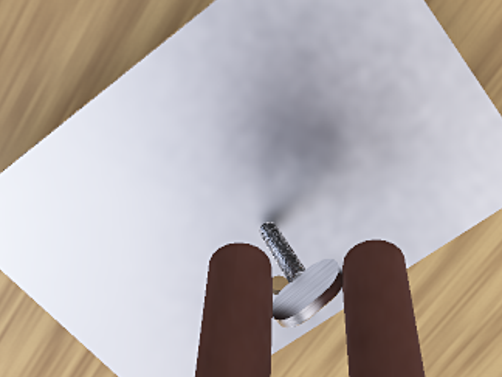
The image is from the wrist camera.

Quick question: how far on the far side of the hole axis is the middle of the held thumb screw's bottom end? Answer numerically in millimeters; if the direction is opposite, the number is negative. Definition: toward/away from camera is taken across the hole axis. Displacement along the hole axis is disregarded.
-14
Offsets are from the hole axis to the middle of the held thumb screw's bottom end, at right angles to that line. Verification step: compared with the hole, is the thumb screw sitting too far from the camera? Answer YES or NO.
NO
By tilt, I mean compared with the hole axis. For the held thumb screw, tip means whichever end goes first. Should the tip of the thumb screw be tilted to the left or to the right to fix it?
The tip should be tilted to the right.
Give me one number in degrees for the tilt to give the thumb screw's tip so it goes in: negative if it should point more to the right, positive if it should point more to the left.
-14°
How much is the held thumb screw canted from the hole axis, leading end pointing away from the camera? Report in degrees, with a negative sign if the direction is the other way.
7
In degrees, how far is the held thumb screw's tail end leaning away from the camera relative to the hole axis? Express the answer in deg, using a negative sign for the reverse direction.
-7
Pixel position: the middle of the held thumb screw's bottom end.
[268, 230]
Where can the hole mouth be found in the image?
[279, 285]
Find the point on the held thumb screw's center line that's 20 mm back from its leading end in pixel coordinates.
[292, 267]
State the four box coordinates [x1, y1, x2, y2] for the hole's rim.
[267, 275, 290, 295]
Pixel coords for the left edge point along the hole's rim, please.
[267, 285]
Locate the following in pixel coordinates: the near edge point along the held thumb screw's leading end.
[268, 221]
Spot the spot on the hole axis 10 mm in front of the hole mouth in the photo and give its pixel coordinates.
[278, 310]
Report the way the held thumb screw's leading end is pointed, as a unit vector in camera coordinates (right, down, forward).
[-0.28, -0.40, 0.87]
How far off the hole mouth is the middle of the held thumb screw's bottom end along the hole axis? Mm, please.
1 mm
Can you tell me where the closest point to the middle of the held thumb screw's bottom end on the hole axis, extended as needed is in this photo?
[278, 288]
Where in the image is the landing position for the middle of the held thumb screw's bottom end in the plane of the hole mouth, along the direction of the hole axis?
[268, 227]
